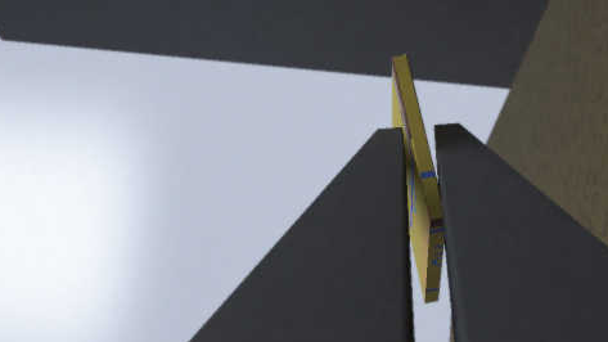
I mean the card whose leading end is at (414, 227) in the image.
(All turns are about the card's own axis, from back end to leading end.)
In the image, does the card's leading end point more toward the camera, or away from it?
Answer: away

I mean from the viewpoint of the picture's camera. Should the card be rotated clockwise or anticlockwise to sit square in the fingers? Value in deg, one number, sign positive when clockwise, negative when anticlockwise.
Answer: 8

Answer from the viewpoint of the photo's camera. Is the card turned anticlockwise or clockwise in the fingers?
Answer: anticlockwise

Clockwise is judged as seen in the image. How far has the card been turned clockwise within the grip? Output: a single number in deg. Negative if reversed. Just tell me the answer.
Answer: -8
